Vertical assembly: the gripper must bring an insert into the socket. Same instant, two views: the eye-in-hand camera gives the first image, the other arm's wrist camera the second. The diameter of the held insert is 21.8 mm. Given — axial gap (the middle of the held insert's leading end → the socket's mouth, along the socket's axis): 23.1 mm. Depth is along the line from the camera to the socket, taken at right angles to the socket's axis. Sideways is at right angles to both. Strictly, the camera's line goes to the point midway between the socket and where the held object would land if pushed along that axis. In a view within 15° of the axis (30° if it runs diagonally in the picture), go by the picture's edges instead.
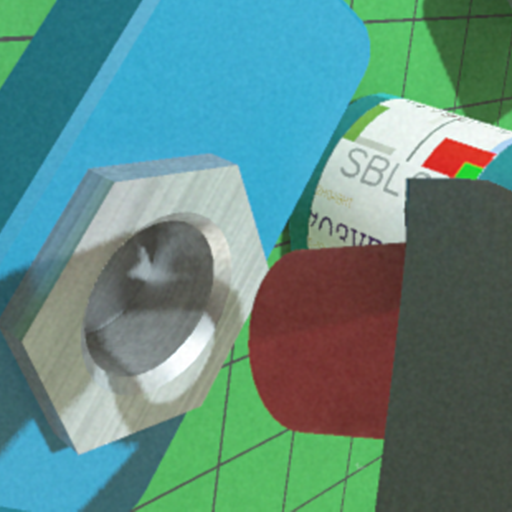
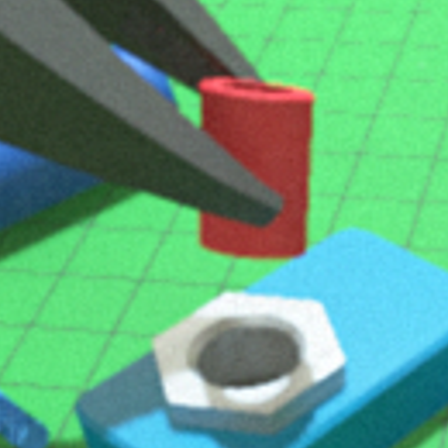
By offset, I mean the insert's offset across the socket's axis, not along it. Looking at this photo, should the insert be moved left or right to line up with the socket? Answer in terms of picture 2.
It should be moved left.

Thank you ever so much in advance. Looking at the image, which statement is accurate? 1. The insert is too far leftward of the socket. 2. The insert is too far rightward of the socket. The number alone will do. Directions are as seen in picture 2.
2

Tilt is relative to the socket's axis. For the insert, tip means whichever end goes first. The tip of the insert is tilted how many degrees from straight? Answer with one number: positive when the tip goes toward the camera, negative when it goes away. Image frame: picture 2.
+20°

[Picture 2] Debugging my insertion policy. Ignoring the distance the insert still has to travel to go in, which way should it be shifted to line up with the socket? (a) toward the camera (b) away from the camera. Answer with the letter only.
a

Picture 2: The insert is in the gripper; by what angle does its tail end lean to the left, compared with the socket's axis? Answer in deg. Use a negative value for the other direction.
-12

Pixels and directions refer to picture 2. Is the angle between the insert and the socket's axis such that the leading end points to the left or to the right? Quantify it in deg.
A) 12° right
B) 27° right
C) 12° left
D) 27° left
C

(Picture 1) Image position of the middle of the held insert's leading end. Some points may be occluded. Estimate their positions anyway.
(307, 338)

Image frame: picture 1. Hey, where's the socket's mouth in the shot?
(161, 303)

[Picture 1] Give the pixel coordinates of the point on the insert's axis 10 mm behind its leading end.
(372, 338)

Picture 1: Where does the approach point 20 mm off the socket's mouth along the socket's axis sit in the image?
(262, 366)

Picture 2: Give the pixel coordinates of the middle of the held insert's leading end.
(253, 247)

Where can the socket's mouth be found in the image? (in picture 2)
(247, 350)

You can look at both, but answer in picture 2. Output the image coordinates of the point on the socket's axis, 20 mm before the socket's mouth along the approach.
(231, 270)

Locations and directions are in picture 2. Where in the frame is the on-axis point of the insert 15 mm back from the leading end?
(255, 169)

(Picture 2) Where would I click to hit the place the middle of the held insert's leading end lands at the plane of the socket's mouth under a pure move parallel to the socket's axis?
(270, 340)

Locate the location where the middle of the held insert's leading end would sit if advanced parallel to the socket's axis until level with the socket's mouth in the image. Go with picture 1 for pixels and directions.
(187, 270)
